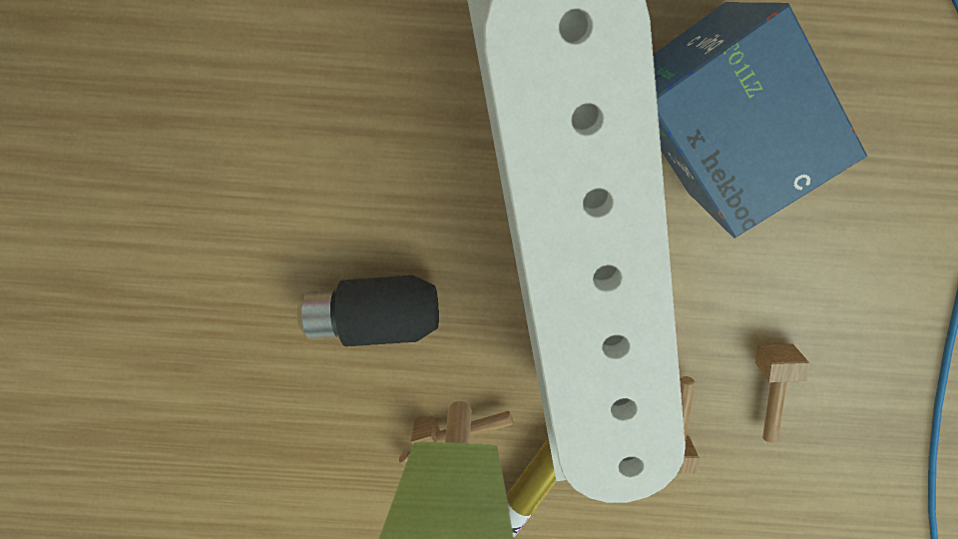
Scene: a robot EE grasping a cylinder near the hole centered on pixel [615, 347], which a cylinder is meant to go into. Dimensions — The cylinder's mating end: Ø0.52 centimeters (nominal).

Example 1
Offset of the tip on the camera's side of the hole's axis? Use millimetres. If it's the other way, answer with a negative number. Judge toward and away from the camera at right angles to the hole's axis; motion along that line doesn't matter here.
-4.7

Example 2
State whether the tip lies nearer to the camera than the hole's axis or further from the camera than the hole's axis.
further

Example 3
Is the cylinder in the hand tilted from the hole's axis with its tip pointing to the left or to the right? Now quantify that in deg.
0.0°
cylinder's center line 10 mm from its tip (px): (457, 437)
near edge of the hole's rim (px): (615, 335)
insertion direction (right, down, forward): [0.02, -0.39, 0.92]
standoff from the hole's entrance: 11.2 mm
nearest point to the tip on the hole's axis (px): (625, 372)
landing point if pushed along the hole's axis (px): (462, 382)
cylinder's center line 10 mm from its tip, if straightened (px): (457, 437)
